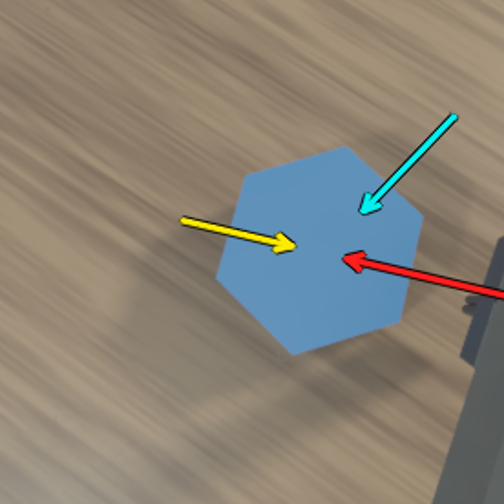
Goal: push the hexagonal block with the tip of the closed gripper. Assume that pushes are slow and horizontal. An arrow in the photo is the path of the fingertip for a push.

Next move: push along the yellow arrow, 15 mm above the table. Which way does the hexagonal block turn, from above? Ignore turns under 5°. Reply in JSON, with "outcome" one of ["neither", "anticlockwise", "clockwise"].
{"outcome": "neither"}
